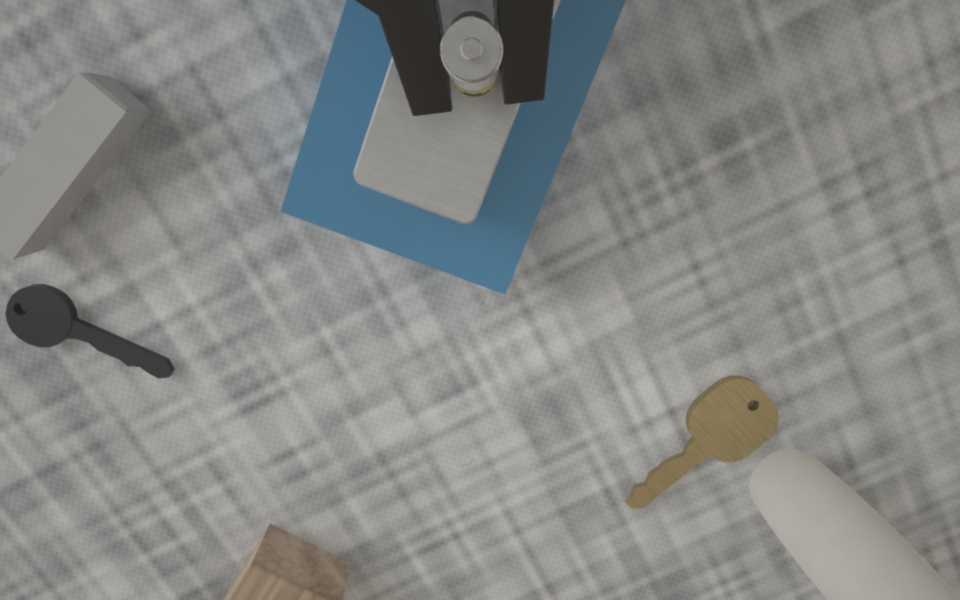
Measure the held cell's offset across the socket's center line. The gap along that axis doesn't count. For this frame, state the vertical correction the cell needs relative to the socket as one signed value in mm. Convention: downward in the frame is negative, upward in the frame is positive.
+7.8 mm
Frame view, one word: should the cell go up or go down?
up
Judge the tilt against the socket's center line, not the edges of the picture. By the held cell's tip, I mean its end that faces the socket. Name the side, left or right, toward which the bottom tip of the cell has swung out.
right
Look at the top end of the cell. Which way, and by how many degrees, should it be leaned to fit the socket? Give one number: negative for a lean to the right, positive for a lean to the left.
-2°
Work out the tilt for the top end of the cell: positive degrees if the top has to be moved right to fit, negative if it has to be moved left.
+2°
